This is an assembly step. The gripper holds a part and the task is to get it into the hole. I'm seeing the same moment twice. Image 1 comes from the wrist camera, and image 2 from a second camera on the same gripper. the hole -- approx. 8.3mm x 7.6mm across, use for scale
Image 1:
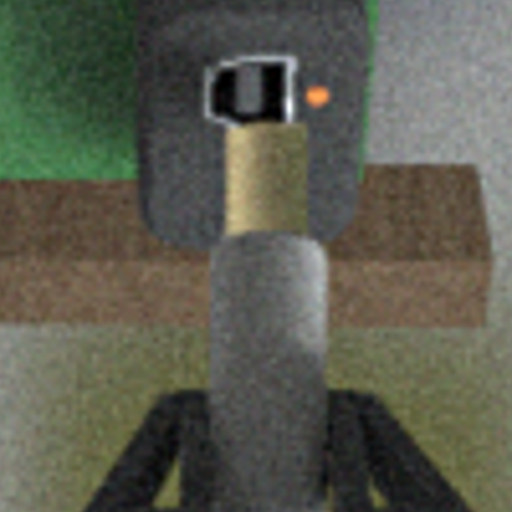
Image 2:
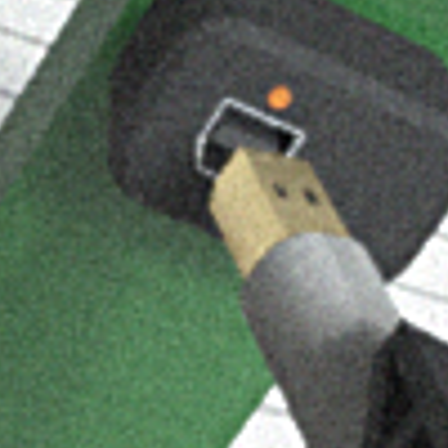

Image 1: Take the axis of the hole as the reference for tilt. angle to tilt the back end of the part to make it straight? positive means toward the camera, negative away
+20°
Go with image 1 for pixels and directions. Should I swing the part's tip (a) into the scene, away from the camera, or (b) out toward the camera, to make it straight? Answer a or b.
a
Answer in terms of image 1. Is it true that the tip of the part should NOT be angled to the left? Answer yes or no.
no
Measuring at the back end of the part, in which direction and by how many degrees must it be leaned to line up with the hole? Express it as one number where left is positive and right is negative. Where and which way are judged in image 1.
-2°
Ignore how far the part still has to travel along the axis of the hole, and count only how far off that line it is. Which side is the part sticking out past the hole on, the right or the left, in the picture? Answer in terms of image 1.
right
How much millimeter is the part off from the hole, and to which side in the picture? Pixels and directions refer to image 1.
1.4 mm to the right
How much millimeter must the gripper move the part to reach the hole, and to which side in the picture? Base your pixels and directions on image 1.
1.4 mm to the left
